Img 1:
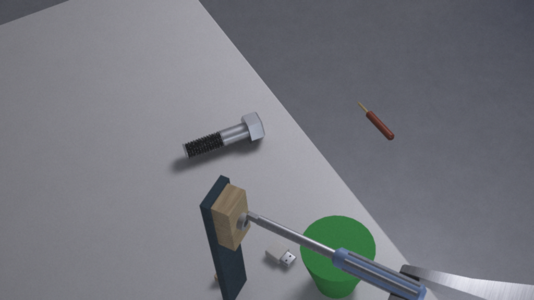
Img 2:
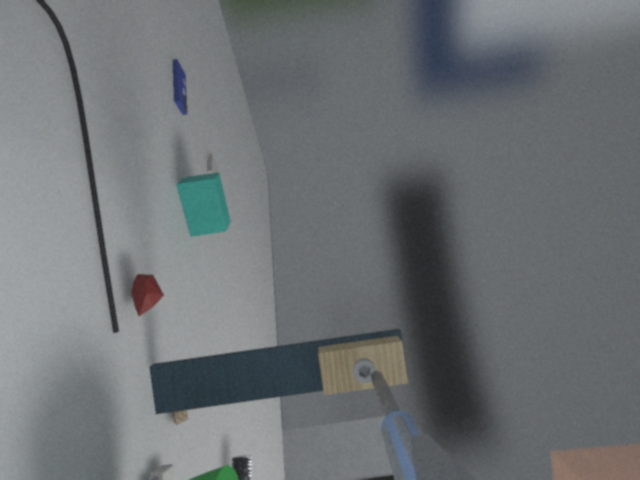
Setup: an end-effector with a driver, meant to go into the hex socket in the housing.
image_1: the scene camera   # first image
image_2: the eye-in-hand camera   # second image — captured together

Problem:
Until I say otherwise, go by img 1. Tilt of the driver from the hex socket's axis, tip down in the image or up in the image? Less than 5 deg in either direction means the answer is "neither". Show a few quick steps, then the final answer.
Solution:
Tip at (247, 214)
50 mm back along its center line: (303, 240)
If it were straight, that would be at (304, 238)
The difference has a component of 2.4 px down in the image
At about 1.31 px/mm, that's 2.4 / 1.31 = 1.8 mm
Its rear end leans asin(1.8 / 50) = 2° that way, so its tip points up in the image
Final answer: neither
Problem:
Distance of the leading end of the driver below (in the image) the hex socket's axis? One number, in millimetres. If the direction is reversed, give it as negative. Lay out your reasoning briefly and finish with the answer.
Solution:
Tip at (247, 214), hex socket at (246, 223)
Gap along the axis ≈ 0.3 mm
Pushed straight in, it lands at (247, 214)
Its miss has a component of 8.1 px up in the image
Scale that way ≈ 1.27 px/mm
Offset = 8.1 / 1.27 = 6.4 mm
Final answer: -6.4
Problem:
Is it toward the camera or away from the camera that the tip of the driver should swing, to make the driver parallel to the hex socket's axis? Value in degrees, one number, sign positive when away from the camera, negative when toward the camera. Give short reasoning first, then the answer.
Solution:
If it were straight, the driver would be seen about 71° from end-on
It's seen about 70° from end-on
Its rear end leans 71 - 70 = 1° toward the camera, so its tip points away from the camera
Final answer: -1
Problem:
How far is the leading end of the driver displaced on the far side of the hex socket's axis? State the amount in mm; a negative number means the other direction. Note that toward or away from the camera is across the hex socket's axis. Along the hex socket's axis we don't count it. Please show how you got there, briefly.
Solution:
Img 1: tip at (247, 214), hex socket at (246, 223)
Img 2: tip at (376, 376), hex socket at (364, 371)
Let g be the gap along the axis, d the offset away from img 1's camera, and s the offset downward in img 1
s ≈ -6.4 mm
In img 1 it looks -1.1 mm out along the axis: 0.95 g + 0.32 d = -1.1
In img 2 it looks 6.2 mm across the axis (right is positive): -0.95 d - 0.32 s = 6.2
Solving: g = 0.3 mm, d = -4.4 mm
Final answer: -4.4
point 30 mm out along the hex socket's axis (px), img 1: (279, 237)
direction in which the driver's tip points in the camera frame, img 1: [-0.86, -0.36, 0.35]
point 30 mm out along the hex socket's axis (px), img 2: (370, 389)
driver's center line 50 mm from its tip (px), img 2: (388, 404)
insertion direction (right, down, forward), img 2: [0.01, 0.01, 1.00]
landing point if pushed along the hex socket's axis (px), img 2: (376, 376)
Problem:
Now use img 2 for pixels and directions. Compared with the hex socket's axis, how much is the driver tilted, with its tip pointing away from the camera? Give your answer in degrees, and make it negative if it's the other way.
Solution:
2
